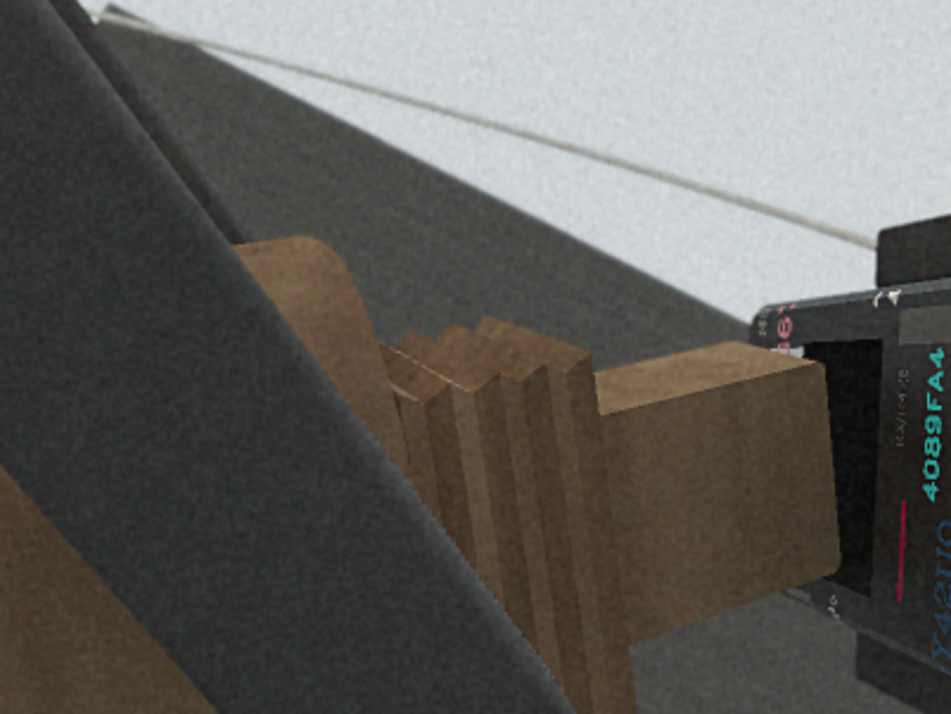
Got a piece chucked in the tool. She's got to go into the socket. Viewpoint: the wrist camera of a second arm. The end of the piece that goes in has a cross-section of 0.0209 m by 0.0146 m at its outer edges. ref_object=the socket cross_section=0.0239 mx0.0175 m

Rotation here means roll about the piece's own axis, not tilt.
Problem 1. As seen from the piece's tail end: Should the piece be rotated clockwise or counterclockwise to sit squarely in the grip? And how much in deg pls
counterclockwise, 2 degrees
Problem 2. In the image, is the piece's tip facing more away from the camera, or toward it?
away
